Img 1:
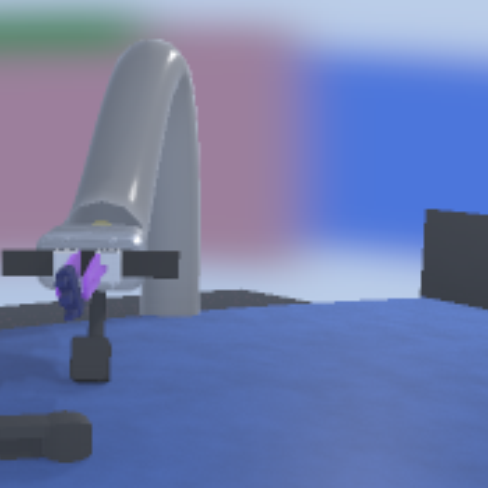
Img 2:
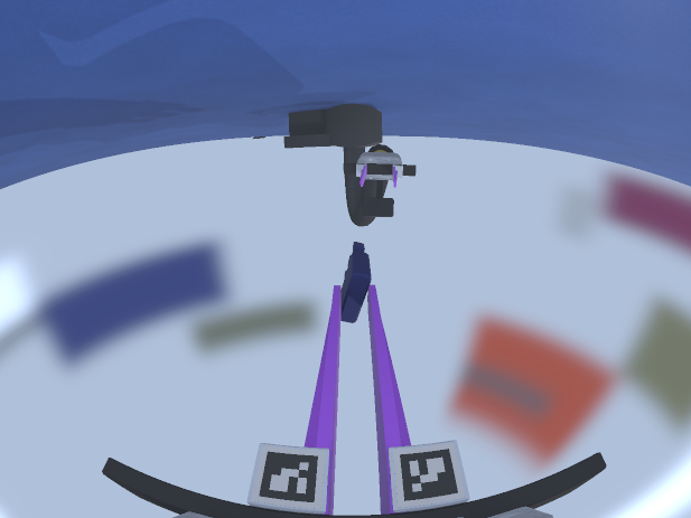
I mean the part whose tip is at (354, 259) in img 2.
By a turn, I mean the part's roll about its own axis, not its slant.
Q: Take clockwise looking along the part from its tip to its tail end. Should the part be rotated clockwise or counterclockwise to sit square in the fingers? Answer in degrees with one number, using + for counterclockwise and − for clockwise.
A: -15
